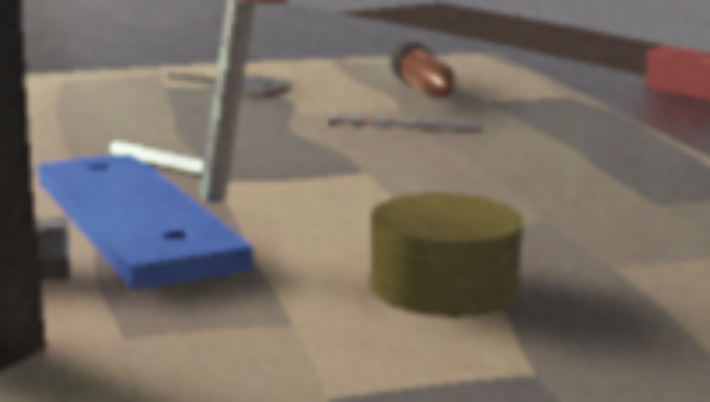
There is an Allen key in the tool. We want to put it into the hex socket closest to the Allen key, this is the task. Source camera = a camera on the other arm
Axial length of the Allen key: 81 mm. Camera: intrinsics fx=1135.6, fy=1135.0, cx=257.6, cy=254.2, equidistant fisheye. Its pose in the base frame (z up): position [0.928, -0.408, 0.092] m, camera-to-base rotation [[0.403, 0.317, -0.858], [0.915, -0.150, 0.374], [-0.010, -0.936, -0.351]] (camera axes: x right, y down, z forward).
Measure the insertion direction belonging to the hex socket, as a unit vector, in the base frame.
[0.00, 0.00, -1.00]

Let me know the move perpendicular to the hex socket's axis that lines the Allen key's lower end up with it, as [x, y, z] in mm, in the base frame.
[0.6, -9.5, 0.0]

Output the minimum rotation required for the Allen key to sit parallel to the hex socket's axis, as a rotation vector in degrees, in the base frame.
[8, -5, 0]

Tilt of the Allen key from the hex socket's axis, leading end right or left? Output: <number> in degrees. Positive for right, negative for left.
-9.0

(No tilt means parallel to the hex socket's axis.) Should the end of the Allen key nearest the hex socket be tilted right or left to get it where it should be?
right

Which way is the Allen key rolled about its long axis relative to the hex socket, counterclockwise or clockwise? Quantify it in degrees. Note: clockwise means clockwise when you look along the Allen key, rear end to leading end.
Can't tell exactly from this view: somewhere between 15.0° clockwise and 48.0° counterclockwise. A closer look or another angle would help.

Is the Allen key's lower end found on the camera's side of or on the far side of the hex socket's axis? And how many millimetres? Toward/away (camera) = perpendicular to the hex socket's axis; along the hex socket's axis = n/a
Unclear from this view: somewhere between 2 mm to the camera's side and 8 mm to the far side. I'd look again from closer, or from another side.
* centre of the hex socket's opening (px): [176, 235]
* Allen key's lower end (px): [212, 199]
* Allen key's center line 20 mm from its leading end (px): [224, 116]
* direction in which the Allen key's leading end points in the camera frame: [-0.15, 0.92, 0.36]
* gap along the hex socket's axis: 7 mm
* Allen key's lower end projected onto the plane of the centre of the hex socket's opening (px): [213, 228]
